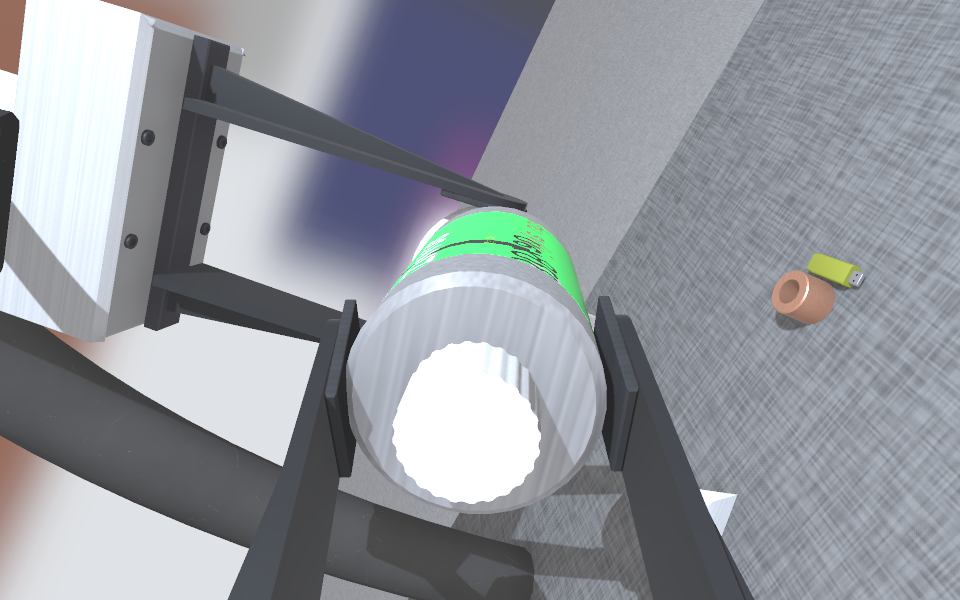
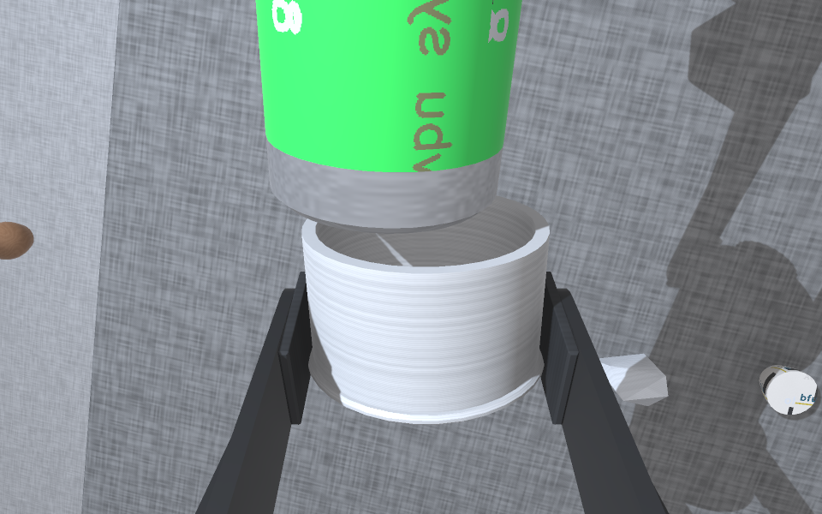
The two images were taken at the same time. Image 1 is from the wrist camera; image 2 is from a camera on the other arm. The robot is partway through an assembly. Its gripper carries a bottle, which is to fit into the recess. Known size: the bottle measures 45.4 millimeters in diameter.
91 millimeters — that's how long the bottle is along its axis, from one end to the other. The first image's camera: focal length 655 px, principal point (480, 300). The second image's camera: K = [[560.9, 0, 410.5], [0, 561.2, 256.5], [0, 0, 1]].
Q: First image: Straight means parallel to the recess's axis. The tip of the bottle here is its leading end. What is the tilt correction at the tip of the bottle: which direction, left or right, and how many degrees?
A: Left, 6°
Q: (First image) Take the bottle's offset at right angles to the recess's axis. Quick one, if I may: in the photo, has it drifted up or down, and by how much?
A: Up, 8.6 mm
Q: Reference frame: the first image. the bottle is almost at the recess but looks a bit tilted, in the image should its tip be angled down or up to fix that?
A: its tip should be angled down.
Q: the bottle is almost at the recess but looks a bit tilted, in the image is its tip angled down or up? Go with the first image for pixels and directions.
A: its tip is angled up.
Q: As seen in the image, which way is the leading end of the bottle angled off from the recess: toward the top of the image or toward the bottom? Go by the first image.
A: top
